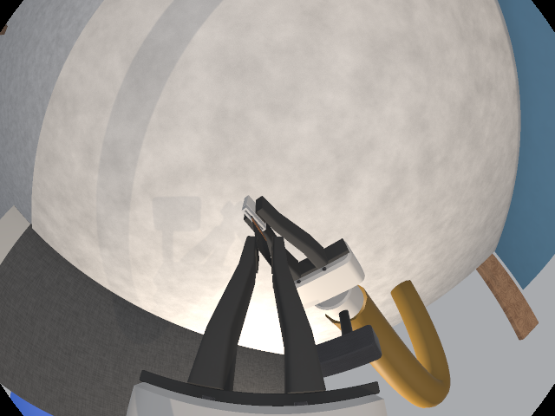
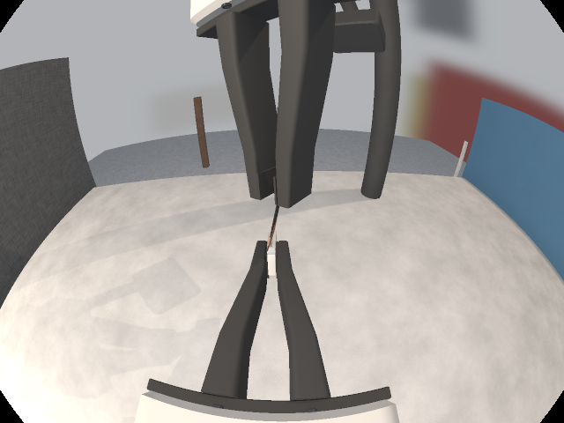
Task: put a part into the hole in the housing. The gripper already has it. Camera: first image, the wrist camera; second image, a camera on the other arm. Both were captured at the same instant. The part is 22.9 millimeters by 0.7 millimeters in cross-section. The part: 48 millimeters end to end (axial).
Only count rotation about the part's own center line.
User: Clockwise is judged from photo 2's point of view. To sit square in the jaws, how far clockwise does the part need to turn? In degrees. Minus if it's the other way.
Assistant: 29
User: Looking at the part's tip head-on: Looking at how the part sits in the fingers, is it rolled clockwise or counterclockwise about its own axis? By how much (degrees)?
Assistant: Clockwise, 29°
